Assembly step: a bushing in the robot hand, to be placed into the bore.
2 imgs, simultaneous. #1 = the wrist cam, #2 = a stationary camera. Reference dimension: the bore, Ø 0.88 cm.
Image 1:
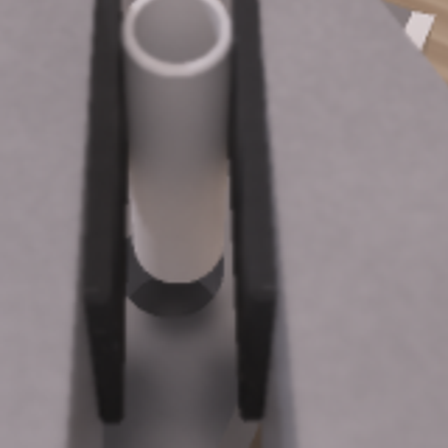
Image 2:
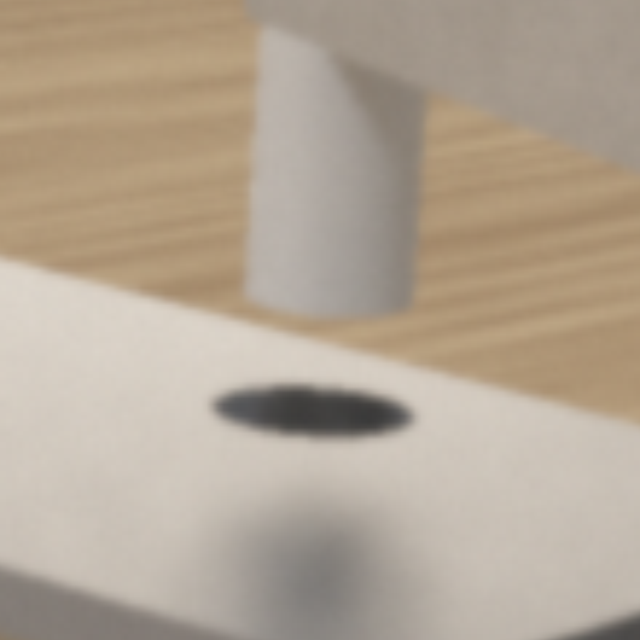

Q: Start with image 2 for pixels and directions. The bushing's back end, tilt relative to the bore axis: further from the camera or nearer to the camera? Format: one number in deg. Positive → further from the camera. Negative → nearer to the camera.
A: 0
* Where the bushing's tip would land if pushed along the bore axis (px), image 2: (322, 408)
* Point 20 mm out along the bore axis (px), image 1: (168, 136)
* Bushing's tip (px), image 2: (329, 297)
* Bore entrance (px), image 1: (171, 266)
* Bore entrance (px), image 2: (313, 411)
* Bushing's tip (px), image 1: (178, 240)

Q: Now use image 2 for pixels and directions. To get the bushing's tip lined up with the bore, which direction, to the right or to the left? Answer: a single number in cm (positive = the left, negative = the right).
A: 0.0

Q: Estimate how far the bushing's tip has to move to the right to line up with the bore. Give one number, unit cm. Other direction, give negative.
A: 0.0
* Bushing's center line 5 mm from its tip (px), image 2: (336, 182)
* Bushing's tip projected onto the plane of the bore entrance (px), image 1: (178, 269)

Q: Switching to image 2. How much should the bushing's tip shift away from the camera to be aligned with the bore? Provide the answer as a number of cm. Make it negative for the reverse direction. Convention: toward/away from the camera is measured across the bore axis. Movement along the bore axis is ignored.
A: -0.1
